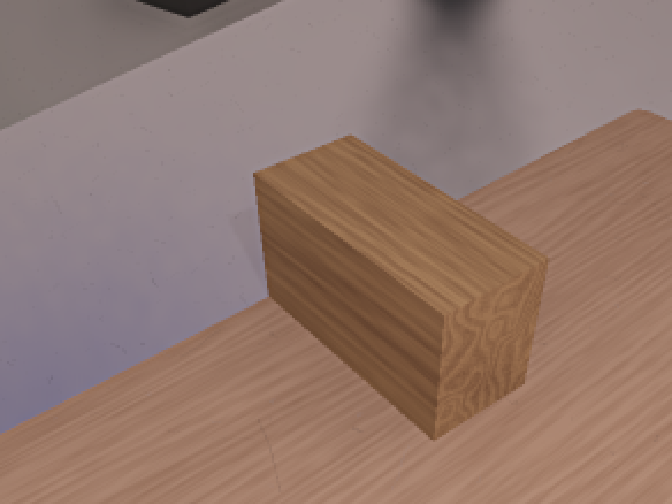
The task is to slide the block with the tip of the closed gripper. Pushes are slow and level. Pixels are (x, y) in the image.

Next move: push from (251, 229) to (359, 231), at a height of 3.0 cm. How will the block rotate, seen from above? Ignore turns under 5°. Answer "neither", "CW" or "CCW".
CW
